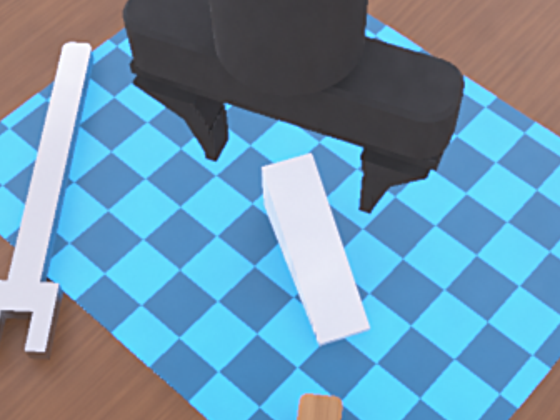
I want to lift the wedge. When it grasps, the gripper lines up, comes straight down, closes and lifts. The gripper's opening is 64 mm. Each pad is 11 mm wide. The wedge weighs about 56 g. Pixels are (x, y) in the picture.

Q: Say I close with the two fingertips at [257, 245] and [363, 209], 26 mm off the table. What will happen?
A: It's held firmly, and lifts cleanly.
